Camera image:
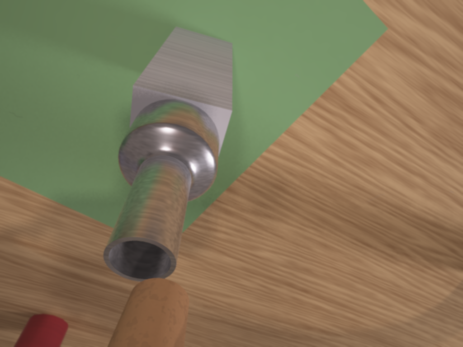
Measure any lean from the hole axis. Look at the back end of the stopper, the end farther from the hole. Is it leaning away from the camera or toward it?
Toward it
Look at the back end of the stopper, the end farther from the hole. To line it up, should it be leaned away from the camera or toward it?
Away
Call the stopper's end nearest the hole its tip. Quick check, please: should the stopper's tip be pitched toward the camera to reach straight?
Yes
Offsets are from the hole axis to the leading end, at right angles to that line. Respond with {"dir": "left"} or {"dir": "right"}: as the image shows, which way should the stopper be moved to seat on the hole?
{"dir": "left"}
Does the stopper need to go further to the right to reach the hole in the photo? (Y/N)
N
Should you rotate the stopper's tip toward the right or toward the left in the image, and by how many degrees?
Toward the left, 3°
